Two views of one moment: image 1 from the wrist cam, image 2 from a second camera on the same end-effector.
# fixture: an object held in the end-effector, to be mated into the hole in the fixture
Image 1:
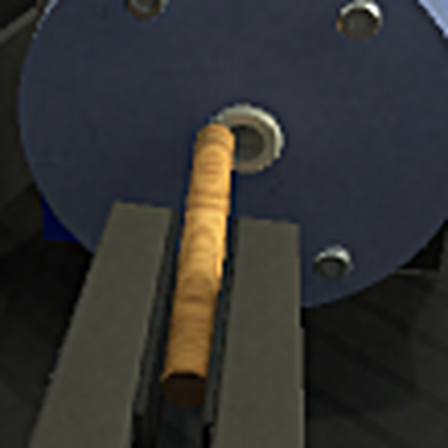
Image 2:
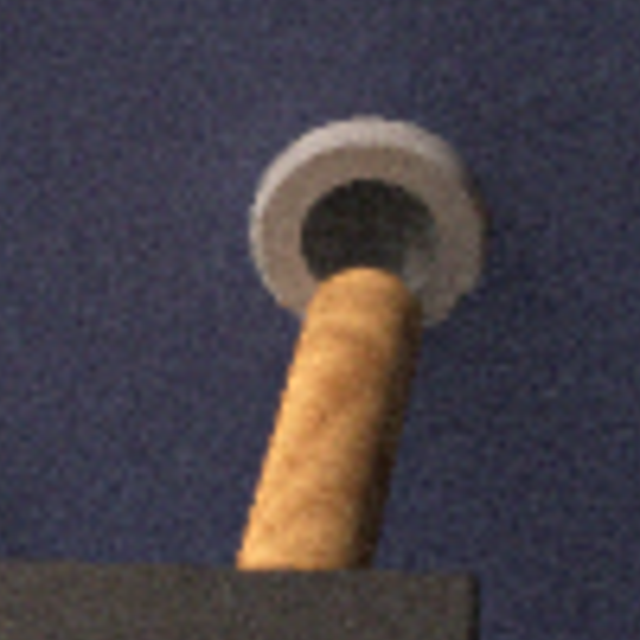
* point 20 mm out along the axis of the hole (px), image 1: (232, 225)
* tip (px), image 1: (215, 140)
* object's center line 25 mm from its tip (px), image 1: (203, 238)
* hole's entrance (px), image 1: (243, 143)
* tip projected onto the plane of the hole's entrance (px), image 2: (366, 317)
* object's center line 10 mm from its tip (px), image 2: (336, 442)

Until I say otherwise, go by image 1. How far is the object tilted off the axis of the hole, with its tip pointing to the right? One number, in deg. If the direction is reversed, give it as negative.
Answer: -1

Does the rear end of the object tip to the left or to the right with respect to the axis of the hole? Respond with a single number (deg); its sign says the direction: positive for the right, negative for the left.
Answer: 1
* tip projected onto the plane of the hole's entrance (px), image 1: (215, 139)
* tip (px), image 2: (366, 321)
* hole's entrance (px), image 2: (369, 240)

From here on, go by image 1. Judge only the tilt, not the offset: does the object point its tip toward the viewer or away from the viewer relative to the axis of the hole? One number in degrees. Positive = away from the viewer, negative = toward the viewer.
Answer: 3

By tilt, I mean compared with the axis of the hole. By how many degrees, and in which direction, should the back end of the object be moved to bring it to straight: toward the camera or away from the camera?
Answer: 3°, away from the camera
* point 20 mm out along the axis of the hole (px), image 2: (329, 502)

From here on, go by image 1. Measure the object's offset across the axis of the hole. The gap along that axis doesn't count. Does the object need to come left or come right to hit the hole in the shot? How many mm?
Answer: Right, 4.1 mm

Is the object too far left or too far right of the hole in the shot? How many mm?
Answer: Left, 4.1 mm
